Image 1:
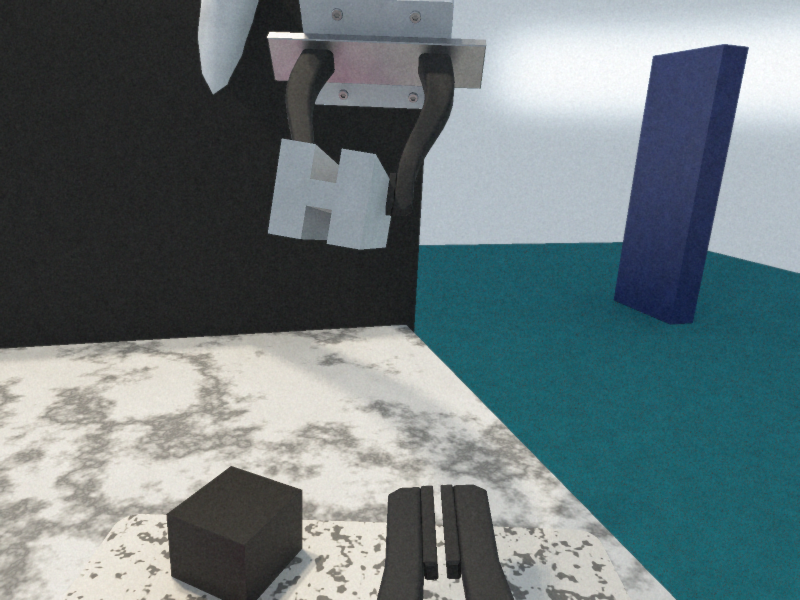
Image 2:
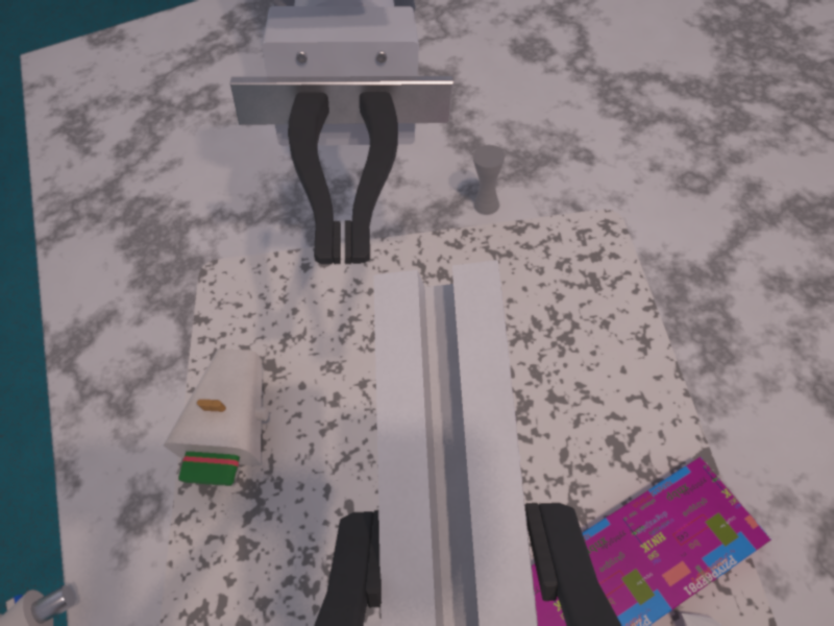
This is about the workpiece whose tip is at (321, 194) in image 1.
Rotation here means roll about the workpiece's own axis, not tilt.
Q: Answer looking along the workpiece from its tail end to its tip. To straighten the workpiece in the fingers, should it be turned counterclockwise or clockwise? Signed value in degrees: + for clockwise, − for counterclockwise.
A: 7
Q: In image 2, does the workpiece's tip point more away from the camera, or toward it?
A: away
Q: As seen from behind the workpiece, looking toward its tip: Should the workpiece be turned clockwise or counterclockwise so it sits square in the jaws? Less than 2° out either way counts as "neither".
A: clockwise
